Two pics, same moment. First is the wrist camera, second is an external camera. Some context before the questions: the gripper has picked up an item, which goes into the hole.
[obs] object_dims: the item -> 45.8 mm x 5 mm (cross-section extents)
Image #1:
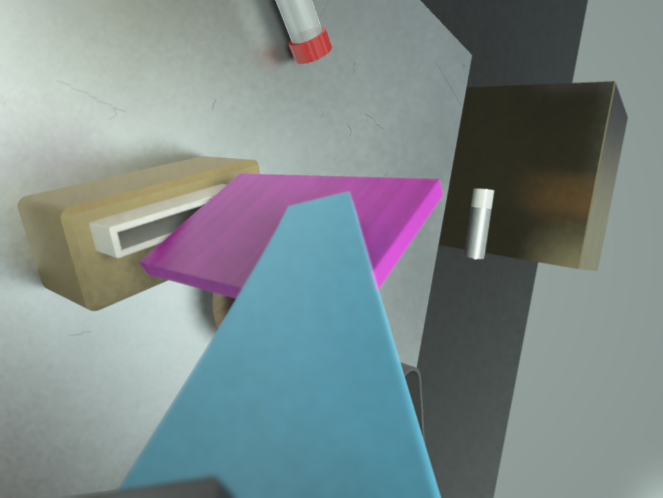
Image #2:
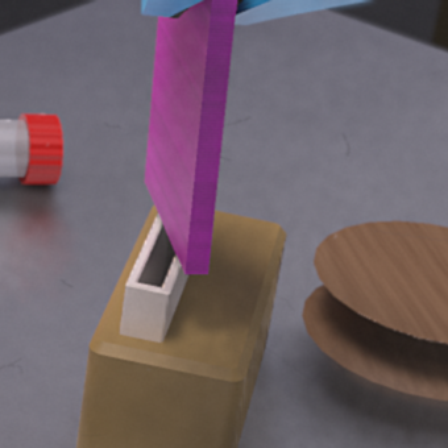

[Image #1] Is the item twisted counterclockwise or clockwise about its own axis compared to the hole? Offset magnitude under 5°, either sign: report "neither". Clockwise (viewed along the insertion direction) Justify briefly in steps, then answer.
Across its tip, its midline runs from (193, 213) to (200, 226)
Matched to the hole, that would run from (195, 212) to (198, 227)
So it's rolled about 21° counterclockwise
Final answer: Counterclockwise
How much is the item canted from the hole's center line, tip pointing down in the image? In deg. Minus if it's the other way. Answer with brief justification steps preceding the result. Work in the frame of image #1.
Tip at (197, 220)
50 mm back along its center line: (317, 235)
If it were straight, that would be at (318, 245)
The difference has a component of 9.1 px up in the image
At about 3.95 px/mm, that's 9.1 / 3.95 = 2.3 mm
Its rear end leans asin(2.3 / 50) = 3° that way, so its tip points down in the image
Final answer: 3
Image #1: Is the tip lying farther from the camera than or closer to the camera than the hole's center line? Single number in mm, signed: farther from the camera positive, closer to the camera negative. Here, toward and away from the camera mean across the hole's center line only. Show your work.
Image #1: tip at (197, 220), hole at (188, 218)
Image #2: tip at (174, 226), hole at (169, 237)
Let g be the gap along the axis, d the offset away from image #1's camera, and s the offset downward in image #1
s ≈ -0.1 mm
In image #1 it looks 2.7 mm out along the axis: 0.59 g + 0.81 d = 2.7
In image #2 it looks 2.7 mm out along the axis: 0.9 g + 0.37 d - 0.24 s = 2.7
Solving: g = 2.3 mm, d = 1.7 mm
Final answer: 1.7
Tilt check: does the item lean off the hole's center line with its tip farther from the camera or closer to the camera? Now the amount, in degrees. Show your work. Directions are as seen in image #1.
Tip at (197, 220)
50 mm back along its center line: (317, 235)
If it were straight, that would be at (318, 245)
The difference has a component of 2.5 px closer to the camera
At about 2.46 px/mm, that's 2.5 / 2.46 = 1.0 mm
Its rear end leans asin(1.0 / 50) = 1° that way, so its tip points farther from the camera
Final answer: Farther, 1°
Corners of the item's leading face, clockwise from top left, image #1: (138, 262), (239, 173), (245, 185), (147, 274)
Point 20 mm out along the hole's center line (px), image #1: (229, 227)
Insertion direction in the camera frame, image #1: [-0.79, -0.16, 0.60]
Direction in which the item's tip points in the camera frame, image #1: [-0.78, -0.12, 0.61]
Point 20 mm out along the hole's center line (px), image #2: (181, 153)
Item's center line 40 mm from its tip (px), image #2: (191, 51)
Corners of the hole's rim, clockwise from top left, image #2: (175, 193), (198, 197), (162, 287), (136, 281)
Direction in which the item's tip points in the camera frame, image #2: [-0.13, 0.86, 0.50]
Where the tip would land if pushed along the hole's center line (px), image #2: (173, 235)
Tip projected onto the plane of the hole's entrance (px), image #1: (192, 219)
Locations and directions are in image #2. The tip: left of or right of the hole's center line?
Right
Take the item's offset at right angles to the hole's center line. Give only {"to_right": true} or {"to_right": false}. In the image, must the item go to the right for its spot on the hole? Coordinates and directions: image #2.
{"to_right": false}
